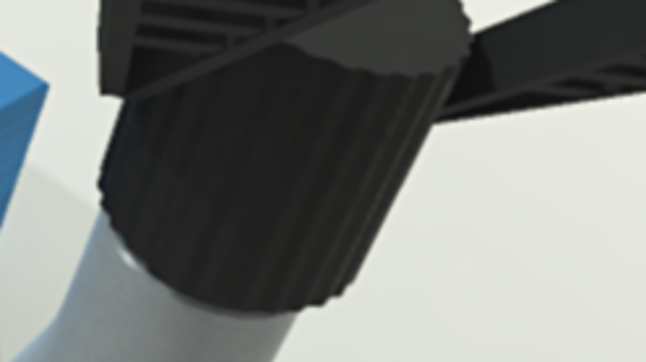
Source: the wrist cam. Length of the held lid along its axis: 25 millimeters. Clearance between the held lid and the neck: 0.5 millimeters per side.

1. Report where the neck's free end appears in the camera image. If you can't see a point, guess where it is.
(211, 237)

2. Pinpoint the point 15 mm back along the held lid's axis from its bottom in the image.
(286, 84)

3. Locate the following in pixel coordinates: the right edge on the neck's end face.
(309, 284)

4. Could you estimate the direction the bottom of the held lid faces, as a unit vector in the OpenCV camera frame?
[-0.34, 0.67, 0.66]

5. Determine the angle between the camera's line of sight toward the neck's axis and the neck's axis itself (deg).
56

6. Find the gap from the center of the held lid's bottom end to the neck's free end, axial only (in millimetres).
2.7

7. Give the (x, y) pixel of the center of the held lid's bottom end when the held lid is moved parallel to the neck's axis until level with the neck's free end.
(220, 239)

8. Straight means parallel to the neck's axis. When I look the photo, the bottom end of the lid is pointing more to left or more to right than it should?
right

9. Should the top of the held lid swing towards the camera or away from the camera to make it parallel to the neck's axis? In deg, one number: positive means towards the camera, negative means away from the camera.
-2
